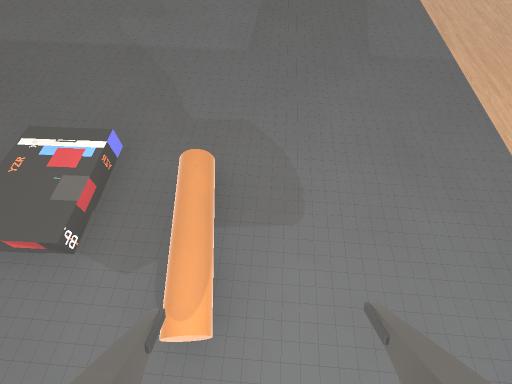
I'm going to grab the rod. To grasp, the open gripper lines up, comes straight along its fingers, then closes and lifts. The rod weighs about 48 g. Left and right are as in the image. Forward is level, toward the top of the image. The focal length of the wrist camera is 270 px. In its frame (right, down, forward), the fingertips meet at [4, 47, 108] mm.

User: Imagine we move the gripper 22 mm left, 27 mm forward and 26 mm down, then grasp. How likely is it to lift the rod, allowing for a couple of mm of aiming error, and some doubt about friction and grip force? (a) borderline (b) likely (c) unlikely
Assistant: a

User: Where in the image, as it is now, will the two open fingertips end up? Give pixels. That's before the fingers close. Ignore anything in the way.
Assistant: [146, 266] and [294, 262]

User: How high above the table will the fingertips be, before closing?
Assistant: 18 mm
